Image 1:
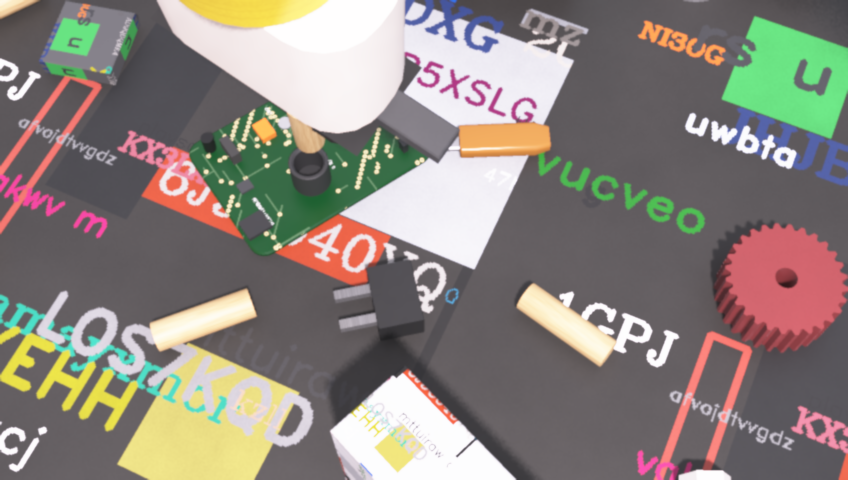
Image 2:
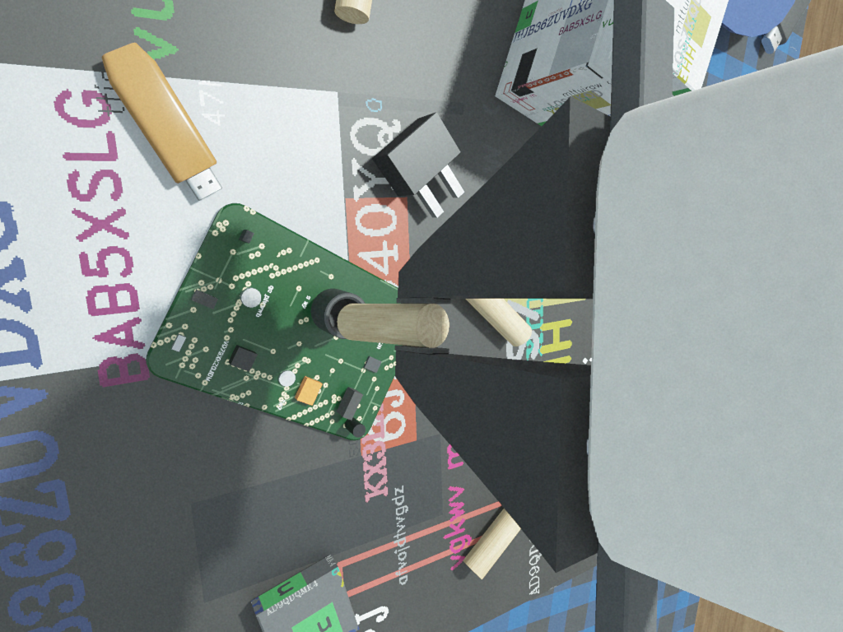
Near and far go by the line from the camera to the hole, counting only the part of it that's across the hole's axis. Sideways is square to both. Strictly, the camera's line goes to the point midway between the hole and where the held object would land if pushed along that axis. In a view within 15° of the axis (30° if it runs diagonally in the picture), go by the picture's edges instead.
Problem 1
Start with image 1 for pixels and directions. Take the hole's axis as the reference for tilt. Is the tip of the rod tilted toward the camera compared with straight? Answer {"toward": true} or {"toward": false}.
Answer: {"toward": false}

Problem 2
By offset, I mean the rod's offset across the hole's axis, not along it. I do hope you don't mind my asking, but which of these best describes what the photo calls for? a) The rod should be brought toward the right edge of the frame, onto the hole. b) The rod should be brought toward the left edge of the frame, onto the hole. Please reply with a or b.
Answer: b

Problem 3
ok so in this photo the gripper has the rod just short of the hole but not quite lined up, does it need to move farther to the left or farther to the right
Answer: farther to the left

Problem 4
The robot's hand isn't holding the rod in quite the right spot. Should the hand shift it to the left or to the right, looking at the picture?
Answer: It should shift it to the left.

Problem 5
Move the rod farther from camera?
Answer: No
